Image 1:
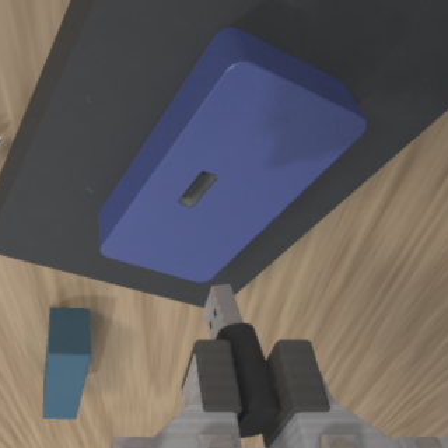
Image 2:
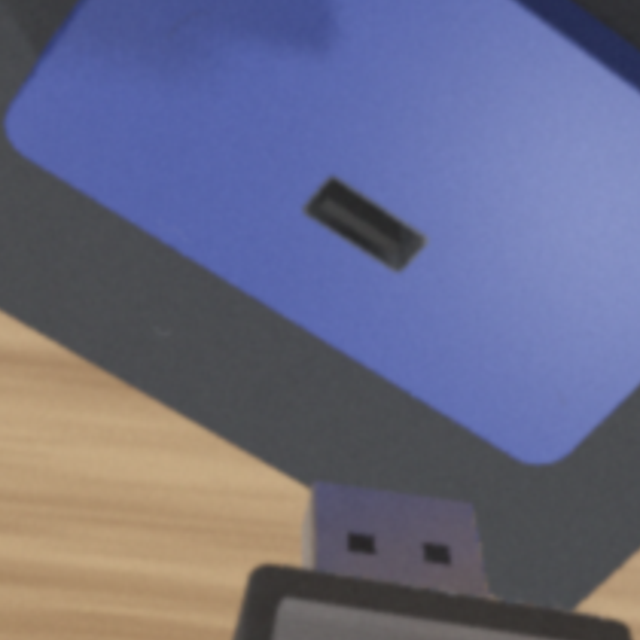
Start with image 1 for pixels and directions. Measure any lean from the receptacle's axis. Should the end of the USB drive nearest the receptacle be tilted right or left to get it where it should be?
right
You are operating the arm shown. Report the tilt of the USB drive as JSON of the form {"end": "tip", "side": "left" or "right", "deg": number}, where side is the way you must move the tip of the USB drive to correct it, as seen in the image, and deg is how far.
{"end": "tip", "side": "right", "deg": 5}
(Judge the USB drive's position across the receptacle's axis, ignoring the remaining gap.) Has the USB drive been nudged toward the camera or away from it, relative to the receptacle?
Away from it
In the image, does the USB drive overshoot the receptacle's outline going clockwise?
No.
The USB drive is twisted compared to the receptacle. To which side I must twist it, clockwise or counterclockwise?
Clockwise
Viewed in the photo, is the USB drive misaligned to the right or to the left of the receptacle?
Left
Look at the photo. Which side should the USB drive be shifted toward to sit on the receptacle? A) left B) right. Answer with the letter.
B
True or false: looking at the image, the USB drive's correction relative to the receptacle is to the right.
True
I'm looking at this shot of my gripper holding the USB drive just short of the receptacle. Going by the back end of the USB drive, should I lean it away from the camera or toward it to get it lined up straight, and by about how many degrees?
Toward the camera, 3°
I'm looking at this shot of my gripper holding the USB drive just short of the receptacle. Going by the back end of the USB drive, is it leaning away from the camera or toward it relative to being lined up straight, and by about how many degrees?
Away from the camera, 3°
